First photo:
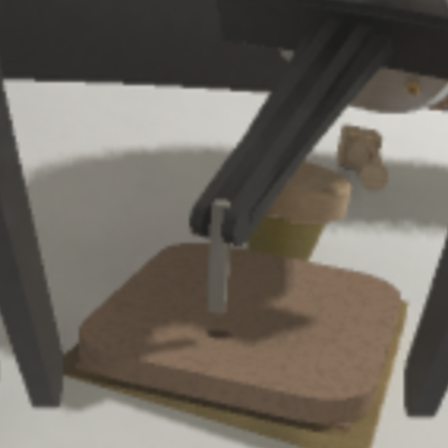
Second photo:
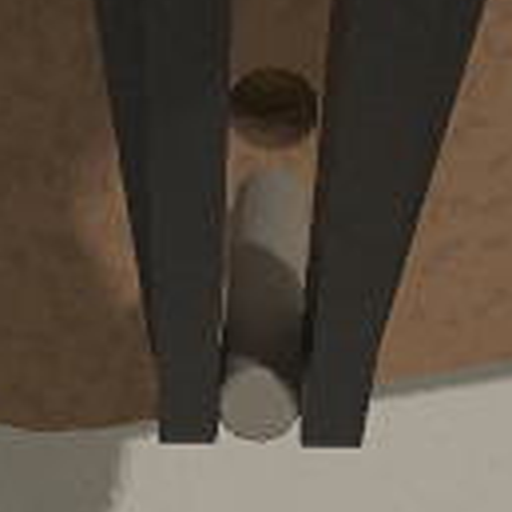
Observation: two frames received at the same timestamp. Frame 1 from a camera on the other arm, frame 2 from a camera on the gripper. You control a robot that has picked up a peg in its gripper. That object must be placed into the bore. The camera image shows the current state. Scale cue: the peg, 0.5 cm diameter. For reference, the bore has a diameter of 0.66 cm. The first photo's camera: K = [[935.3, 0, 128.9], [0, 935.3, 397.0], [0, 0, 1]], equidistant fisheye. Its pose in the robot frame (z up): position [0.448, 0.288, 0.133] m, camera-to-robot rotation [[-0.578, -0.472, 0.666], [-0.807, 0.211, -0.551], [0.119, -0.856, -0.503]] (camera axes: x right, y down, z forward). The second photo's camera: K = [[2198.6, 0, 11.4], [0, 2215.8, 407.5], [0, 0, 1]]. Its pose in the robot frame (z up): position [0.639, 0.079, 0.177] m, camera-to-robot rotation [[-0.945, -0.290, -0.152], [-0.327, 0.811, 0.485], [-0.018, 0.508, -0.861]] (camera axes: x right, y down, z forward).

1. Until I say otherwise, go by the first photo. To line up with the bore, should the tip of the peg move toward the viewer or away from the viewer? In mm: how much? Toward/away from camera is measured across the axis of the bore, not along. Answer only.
Away, 3 mm
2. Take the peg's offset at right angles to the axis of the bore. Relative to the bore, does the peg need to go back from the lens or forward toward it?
Back from the lens, 3 mm.
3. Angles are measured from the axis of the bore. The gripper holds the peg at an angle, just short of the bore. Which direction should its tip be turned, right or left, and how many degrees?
Left, 2.0 degrees
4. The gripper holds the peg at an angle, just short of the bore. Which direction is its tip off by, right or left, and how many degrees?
Right, 2.0 degrees
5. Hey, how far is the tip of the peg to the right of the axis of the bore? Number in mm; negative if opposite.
-1
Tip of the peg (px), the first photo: [215, 310]
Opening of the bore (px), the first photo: [219, 333]
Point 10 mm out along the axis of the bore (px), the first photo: [222, 297]
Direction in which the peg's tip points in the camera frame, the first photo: [-0.02, 0.89, 0.46]
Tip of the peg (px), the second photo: [271, 197]
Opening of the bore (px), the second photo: [271, 110]
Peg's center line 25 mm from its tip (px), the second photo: [259, 379]
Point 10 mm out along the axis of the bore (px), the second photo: [273, 170]
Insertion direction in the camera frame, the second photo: [0.09, -0.52, 0.85]
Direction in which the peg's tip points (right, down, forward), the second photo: [0.13, -0.52, 0.85]
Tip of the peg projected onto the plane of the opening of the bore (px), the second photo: [270, 152]
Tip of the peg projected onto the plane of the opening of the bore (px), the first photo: [213, 337]
